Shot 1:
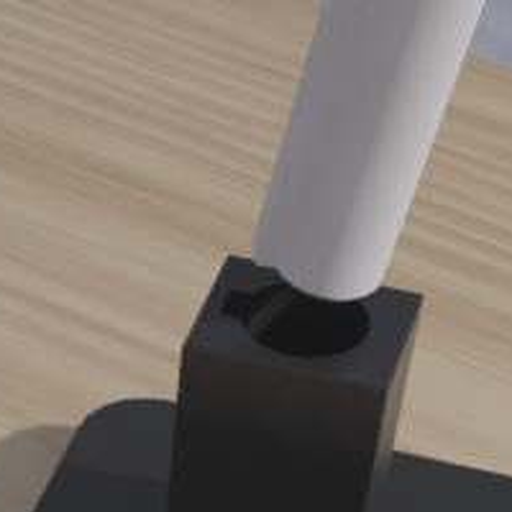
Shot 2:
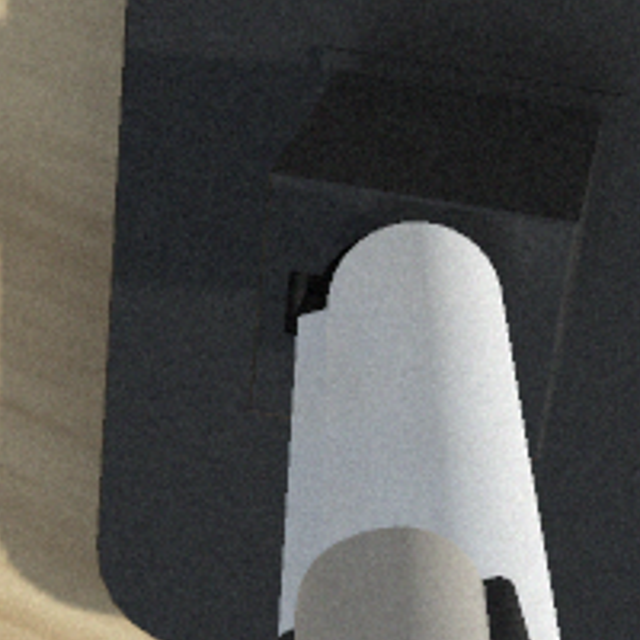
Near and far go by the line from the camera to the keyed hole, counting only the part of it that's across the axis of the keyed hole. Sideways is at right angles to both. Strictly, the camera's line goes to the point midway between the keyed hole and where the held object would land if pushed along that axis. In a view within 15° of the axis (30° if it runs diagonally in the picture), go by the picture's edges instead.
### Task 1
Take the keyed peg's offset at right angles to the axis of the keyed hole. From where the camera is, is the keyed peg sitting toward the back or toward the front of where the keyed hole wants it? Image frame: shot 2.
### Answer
front
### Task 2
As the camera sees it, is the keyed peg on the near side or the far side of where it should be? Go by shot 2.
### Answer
the near side
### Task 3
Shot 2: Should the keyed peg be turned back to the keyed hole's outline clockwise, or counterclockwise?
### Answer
clockwise
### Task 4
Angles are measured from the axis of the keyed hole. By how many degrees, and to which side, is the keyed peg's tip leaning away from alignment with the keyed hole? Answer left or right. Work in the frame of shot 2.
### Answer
9 degrees, left
